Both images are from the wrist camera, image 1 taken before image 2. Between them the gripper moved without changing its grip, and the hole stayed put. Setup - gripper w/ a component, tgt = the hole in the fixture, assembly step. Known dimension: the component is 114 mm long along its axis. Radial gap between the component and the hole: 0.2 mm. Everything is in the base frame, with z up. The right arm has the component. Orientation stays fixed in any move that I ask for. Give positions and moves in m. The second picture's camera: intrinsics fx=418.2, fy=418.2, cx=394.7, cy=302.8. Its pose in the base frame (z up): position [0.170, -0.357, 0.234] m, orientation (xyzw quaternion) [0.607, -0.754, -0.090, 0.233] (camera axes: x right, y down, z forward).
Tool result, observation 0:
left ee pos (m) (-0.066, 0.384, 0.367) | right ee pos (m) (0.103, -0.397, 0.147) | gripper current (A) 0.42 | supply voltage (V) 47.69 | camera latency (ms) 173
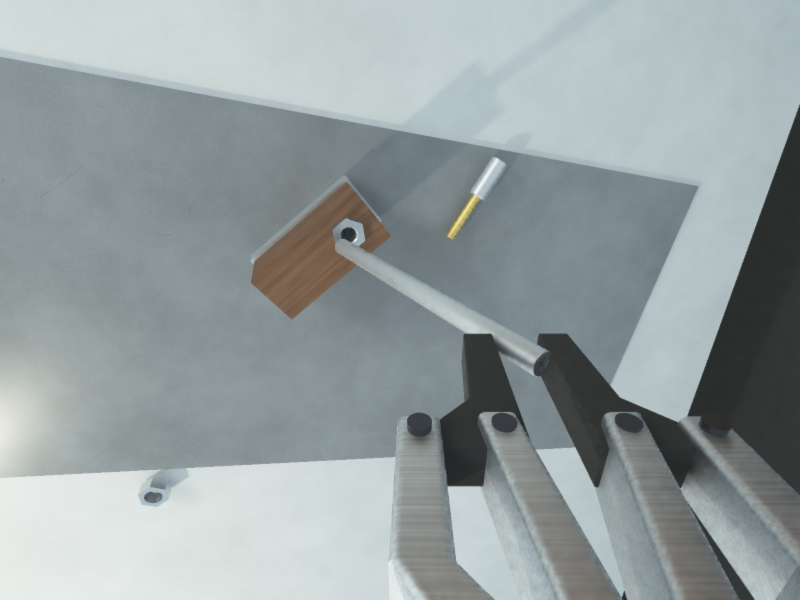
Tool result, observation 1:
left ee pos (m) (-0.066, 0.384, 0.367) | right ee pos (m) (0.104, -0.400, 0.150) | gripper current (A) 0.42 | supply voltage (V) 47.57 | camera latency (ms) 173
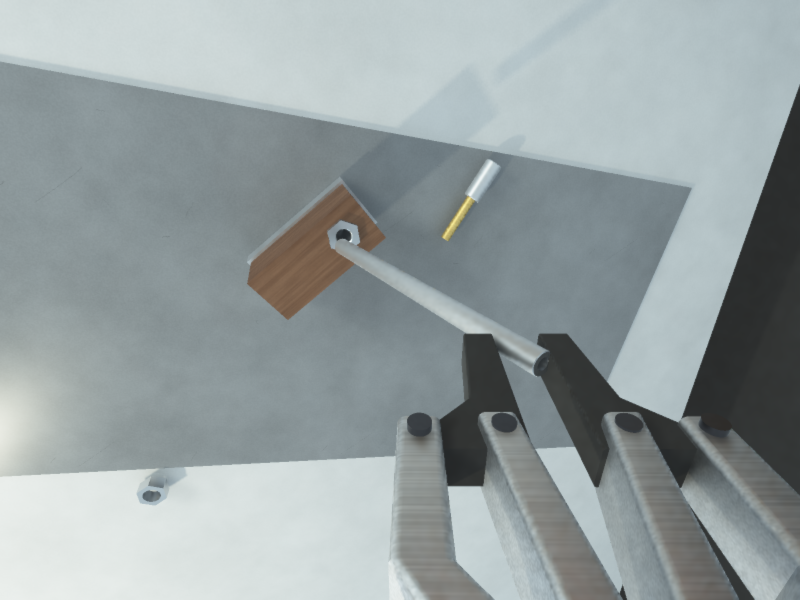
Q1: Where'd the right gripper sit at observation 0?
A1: (0.103, -0.397, 0.147)
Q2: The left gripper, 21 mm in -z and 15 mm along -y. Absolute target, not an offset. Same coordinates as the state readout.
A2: (-0.066, 0.369, 0.346)
